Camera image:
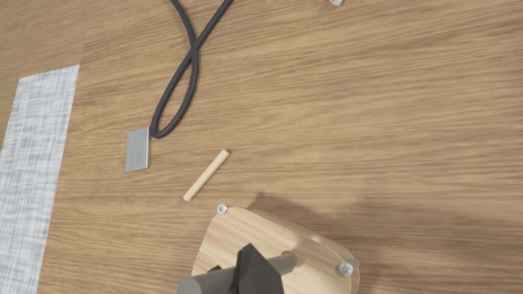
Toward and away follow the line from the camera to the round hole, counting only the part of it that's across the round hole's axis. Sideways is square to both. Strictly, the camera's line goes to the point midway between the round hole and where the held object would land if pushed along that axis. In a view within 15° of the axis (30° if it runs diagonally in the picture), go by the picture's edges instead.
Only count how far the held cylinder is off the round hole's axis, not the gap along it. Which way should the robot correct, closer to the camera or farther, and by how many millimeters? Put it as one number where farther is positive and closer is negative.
+1.5 mm
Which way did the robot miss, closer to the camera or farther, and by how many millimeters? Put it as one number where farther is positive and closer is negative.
-1.5 mm
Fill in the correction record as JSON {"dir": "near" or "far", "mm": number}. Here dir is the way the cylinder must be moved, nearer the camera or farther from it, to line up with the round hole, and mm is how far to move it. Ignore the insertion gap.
{"dir": "far", "mm": 1.5}
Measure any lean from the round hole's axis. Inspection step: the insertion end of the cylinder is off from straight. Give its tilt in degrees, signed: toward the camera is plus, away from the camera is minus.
2°
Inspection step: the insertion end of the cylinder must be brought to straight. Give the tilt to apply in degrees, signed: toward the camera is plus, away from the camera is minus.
-2°
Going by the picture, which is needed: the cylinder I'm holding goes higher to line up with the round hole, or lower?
higher
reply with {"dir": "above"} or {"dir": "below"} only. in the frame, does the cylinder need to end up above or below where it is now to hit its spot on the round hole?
{"dir": "above"}
